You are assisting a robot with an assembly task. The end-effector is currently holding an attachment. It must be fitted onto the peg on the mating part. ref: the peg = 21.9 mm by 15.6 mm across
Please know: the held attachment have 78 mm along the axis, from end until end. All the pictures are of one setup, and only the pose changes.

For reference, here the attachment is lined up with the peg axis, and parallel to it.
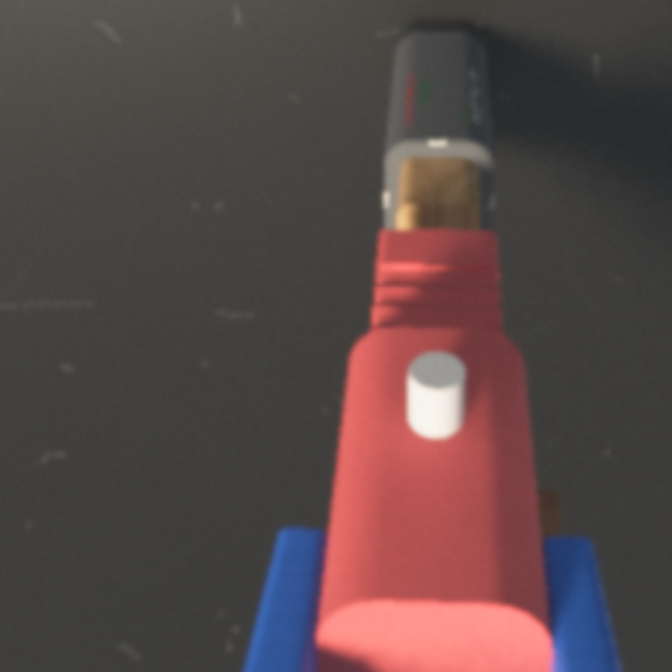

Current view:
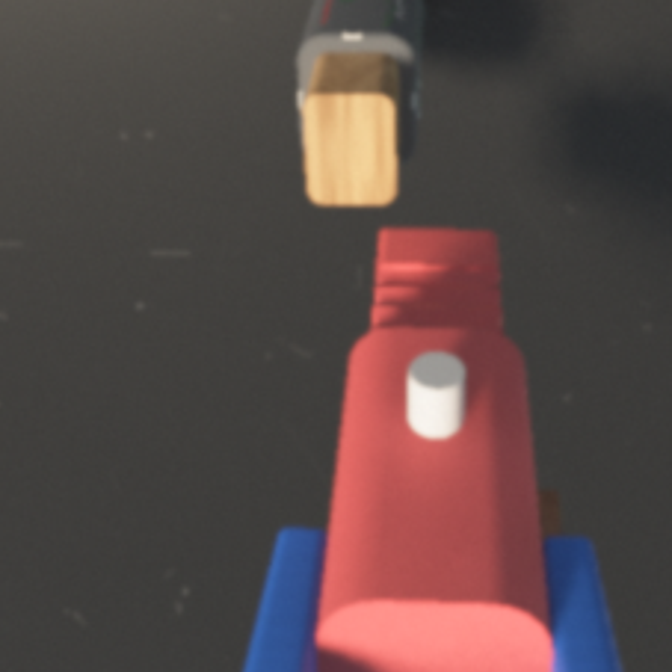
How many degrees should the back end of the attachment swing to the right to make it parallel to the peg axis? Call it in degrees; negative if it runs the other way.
0
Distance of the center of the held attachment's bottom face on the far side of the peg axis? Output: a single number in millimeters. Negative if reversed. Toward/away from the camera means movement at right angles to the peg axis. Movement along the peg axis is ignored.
25.3
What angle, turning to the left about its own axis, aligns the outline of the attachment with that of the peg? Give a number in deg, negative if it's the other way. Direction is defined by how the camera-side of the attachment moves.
1
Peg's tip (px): x=350, y=150
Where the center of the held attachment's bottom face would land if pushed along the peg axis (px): x=438, y=278

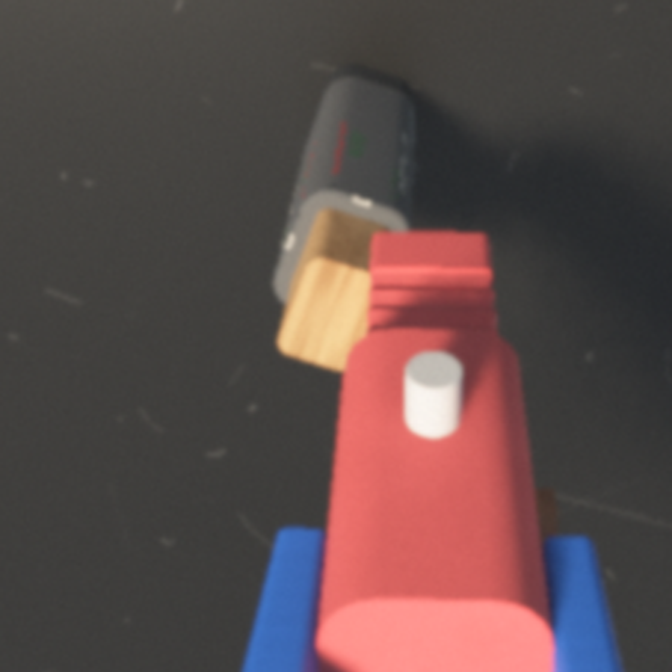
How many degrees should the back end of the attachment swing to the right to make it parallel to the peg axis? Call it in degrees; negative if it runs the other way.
-1
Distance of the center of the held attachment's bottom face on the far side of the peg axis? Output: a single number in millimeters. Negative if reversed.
-6.4
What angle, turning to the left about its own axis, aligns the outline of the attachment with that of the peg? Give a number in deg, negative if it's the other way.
-20
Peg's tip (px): x=333, y=316
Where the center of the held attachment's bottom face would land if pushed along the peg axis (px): x=430, y=293

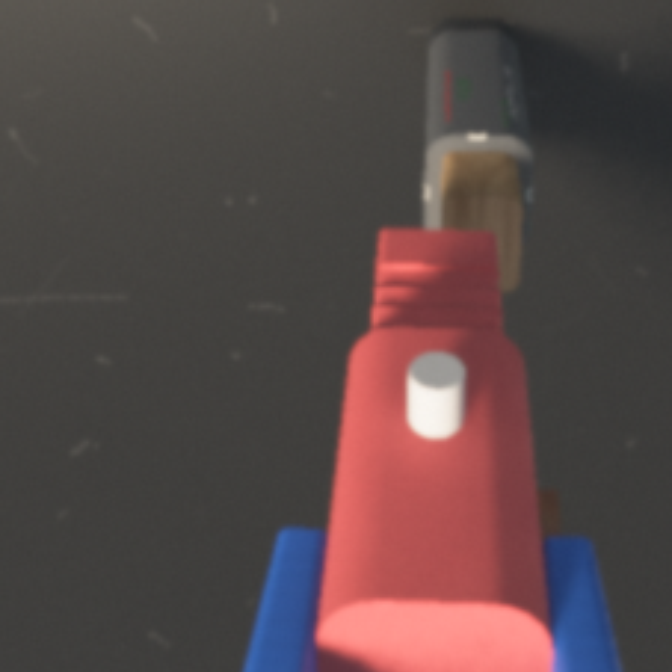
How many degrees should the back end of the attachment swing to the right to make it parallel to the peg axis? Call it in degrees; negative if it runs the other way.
0
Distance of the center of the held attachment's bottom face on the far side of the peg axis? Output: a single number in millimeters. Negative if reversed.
-2.4
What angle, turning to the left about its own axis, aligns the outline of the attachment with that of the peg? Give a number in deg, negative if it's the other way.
0
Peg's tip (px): x=480, y=245
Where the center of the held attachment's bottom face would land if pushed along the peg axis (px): x=438, y=235

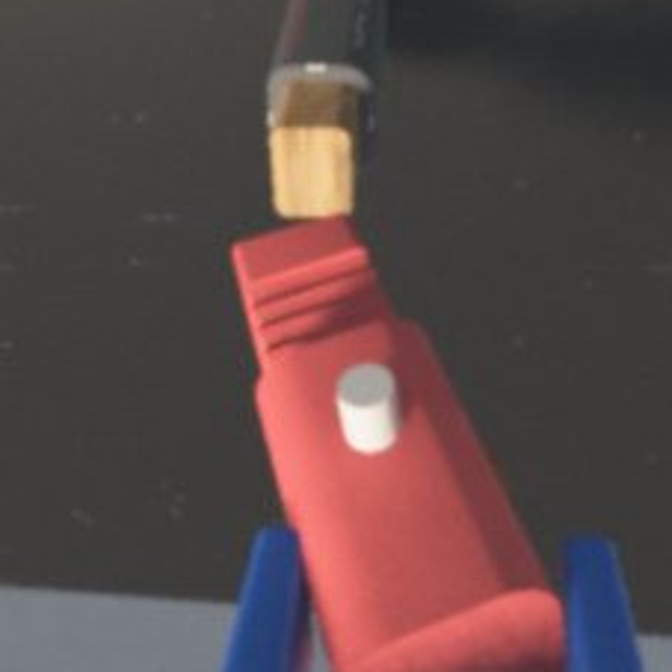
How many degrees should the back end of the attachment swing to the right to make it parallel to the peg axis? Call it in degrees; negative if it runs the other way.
-20
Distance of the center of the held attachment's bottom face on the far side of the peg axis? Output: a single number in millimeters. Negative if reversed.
0.6
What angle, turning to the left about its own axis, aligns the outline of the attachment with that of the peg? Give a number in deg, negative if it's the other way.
-7
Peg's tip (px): x=312, y=173
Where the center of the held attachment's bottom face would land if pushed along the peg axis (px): x=321, y=177
